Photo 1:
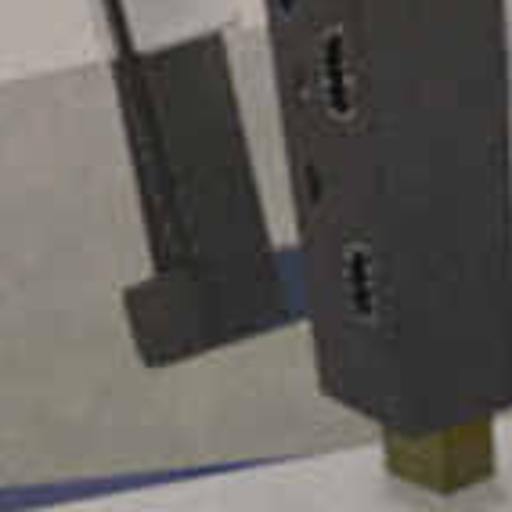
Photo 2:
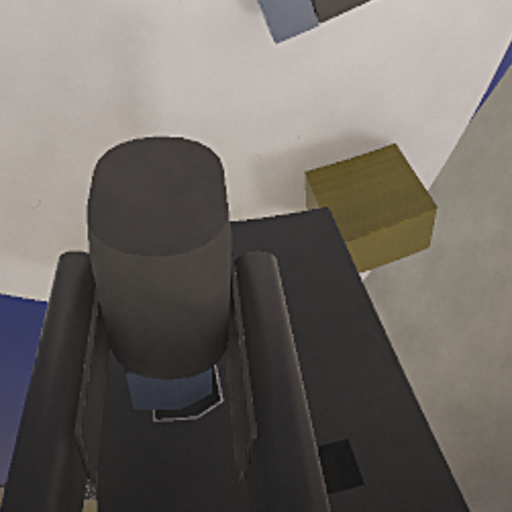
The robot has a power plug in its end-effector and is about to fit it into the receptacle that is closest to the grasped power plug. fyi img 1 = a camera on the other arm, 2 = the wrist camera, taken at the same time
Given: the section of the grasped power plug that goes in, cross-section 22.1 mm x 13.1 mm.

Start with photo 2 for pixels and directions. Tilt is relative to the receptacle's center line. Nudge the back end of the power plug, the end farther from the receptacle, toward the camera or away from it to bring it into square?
Toward the camera
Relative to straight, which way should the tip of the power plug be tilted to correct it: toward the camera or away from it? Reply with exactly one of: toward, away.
away
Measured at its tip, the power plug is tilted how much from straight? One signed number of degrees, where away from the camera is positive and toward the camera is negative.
-3°
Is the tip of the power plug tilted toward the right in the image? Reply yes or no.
yes
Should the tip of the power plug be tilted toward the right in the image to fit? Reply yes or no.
no
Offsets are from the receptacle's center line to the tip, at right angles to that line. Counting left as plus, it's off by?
2 mm
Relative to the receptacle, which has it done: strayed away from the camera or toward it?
toward
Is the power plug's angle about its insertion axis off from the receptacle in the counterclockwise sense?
No.
